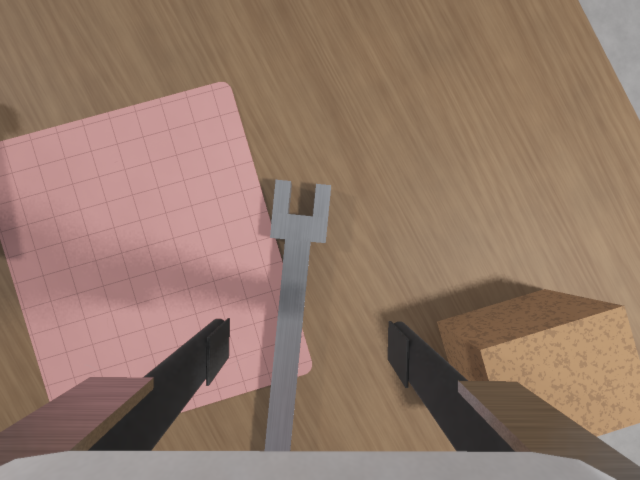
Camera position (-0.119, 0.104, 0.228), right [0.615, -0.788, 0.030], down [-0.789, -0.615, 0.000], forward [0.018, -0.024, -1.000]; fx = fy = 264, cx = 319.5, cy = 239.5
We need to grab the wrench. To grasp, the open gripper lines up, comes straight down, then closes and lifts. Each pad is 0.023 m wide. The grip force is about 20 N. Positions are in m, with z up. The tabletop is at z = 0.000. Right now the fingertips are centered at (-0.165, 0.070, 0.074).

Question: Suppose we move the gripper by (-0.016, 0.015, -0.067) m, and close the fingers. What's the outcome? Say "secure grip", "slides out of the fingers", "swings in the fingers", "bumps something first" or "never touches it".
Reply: secure grip
